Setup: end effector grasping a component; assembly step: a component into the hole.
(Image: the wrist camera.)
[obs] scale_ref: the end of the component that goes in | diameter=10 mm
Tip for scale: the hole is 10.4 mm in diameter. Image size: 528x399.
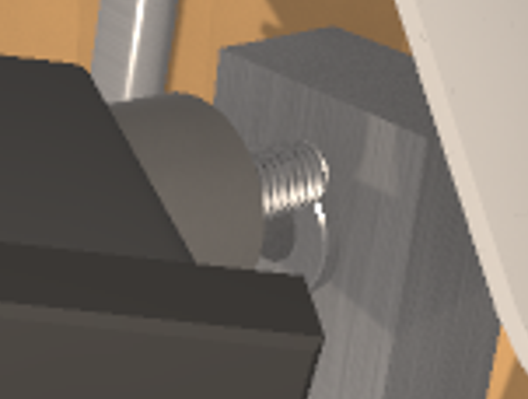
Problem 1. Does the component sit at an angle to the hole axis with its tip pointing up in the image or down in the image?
Down
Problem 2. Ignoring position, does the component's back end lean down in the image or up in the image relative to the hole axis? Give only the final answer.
Up
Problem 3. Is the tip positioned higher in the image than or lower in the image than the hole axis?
Higher
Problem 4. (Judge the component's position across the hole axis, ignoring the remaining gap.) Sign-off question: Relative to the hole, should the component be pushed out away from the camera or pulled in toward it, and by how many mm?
Out away from the camera, 10 mm
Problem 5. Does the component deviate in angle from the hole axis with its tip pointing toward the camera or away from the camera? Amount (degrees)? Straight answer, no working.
Away, 1°
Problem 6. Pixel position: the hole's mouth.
(268, 225)
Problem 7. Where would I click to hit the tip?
(303, 172)
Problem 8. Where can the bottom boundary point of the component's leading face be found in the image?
(313, 206)
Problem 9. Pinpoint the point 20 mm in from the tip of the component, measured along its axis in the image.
(194, 197)
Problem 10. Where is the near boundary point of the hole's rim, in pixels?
(293, 219)
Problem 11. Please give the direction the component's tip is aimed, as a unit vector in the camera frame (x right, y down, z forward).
[0.82, -0.11, 0.56]
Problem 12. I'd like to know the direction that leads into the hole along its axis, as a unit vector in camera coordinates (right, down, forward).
[0.82, -0.15, 0.55]
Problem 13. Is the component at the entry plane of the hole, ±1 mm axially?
Yes
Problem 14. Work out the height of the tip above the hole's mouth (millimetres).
0 mm
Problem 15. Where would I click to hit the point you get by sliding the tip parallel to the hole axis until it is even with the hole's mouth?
(305, 172)
